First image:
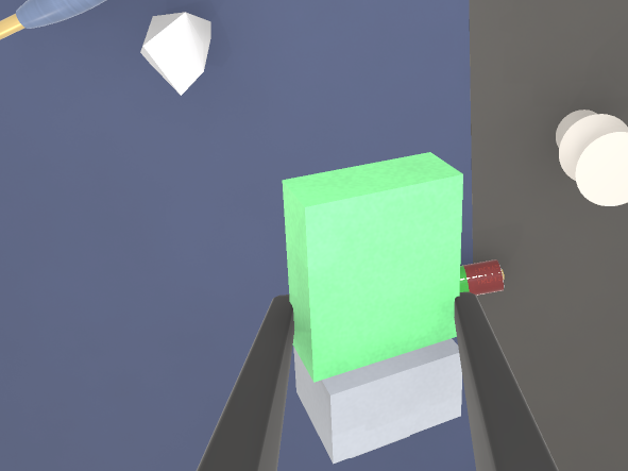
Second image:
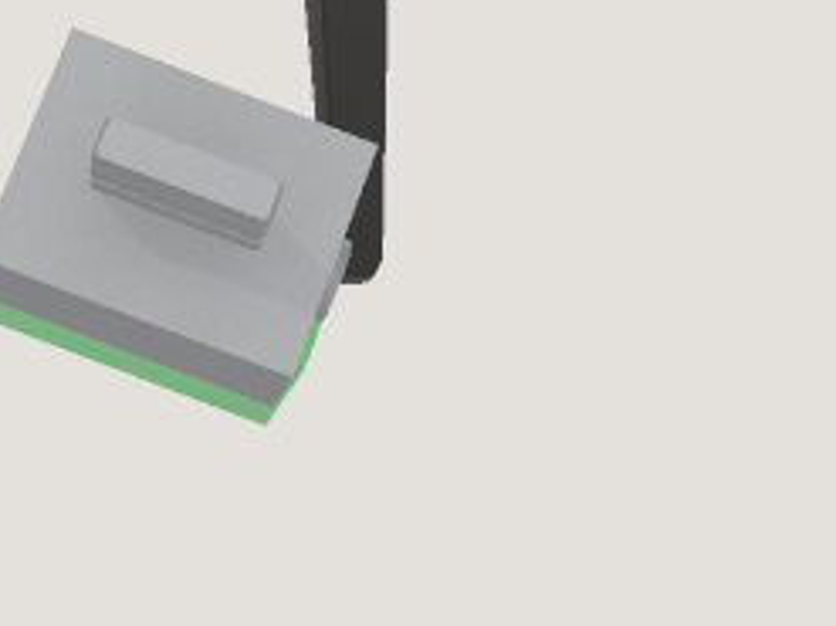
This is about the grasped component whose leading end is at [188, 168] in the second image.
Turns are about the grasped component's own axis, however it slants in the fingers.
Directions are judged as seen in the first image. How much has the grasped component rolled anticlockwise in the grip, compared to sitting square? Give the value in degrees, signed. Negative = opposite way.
24
